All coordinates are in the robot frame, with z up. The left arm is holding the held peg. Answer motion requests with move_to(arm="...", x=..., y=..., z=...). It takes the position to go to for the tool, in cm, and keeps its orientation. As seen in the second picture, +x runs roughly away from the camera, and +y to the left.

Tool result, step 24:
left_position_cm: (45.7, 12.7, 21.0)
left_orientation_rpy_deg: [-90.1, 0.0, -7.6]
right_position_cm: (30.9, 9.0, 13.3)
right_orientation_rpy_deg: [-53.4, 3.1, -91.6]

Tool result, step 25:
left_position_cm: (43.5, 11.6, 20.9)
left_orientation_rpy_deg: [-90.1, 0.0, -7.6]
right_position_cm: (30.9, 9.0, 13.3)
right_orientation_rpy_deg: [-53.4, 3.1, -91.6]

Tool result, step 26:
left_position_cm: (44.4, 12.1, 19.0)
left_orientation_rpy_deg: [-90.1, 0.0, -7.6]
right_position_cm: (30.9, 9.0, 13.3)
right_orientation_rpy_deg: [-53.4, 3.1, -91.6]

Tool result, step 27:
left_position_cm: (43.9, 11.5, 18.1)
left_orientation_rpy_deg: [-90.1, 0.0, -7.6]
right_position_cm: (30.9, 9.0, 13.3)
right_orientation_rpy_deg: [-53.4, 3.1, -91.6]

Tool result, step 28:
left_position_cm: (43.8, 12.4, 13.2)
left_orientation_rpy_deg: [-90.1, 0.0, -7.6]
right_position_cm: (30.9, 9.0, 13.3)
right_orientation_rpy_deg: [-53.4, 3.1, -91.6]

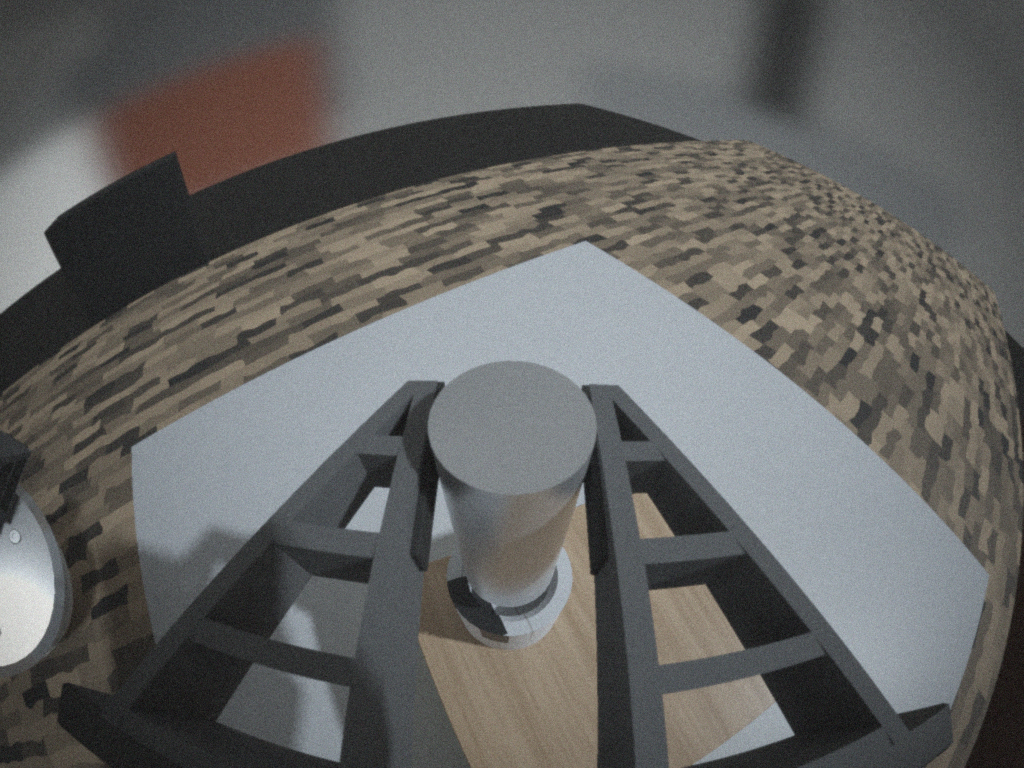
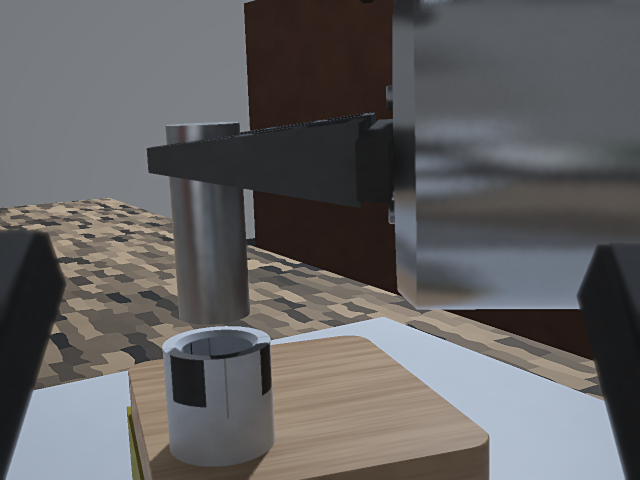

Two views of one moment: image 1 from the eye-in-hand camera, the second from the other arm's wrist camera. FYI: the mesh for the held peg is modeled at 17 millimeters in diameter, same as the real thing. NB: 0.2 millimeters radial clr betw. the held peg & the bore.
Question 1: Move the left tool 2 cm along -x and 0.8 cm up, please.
move_to(arm="left", x=41.8, y=12.4, z=14.0)

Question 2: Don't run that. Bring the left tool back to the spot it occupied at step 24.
move_to(arm="left", x=45.7, y=12.7, z=21.0)
